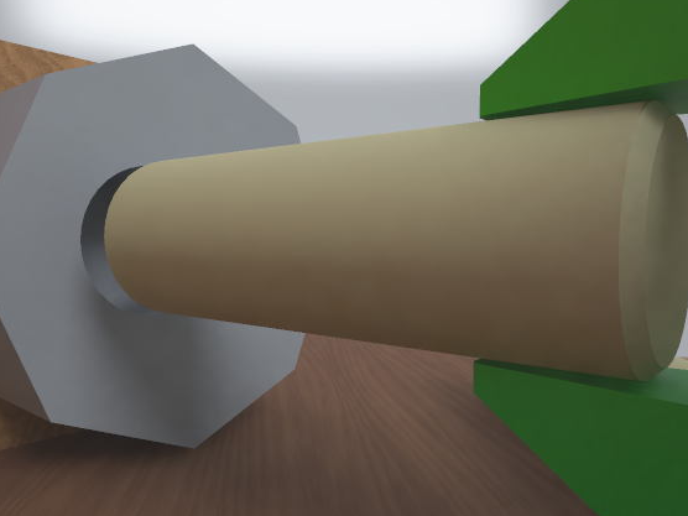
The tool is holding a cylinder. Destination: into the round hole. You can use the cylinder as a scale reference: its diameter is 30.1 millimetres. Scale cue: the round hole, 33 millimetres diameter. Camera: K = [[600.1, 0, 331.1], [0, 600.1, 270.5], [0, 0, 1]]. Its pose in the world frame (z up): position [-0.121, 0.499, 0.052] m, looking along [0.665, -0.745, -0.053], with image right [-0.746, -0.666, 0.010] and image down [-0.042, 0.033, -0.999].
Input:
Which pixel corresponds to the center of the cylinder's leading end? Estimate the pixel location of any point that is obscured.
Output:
x=168, y=237
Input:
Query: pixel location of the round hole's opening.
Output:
x=153, y=241
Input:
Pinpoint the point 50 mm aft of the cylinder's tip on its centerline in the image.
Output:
x=372, y=239
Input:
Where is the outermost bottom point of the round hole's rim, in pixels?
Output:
x=153, y=315
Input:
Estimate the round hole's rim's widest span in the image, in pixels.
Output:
149 px
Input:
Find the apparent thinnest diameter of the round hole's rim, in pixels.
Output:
132 px
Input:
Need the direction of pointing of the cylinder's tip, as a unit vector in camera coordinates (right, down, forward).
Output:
[-0.77, -0.04, 0.63]
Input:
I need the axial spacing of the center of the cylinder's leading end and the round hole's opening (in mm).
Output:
13 mm
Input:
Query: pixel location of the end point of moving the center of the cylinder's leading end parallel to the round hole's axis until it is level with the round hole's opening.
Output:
x=134, y=236
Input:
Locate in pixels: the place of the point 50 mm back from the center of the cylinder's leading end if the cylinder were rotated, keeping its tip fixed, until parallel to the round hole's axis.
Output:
x=363, y=238
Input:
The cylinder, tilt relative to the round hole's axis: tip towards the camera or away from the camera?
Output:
Towards
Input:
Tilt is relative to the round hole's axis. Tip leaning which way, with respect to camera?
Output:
Toward the camera.
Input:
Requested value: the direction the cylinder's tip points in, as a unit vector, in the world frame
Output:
[1.00, 0.04, 0.00]
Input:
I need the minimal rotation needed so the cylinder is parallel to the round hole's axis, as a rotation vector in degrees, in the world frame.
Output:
[0, 0, -2]
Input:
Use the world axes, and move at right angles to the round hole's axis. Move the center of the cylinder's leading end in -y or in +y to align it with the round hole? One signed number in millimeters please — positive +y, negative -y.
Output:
-5
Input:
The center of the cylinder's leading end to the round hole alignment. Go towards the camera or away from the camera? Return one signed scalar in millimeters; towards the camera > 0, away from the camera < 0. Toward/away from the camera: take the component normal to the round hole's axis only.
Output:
-5
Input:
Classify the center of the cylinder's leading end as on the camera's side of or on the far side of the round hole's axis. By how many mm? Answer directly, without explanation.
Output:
Camera's side, 5 mm
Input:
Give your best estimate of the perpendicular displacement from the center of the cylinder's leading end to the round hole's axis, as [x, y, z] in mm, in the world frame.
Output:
[0.0, -4.6, -0.9]
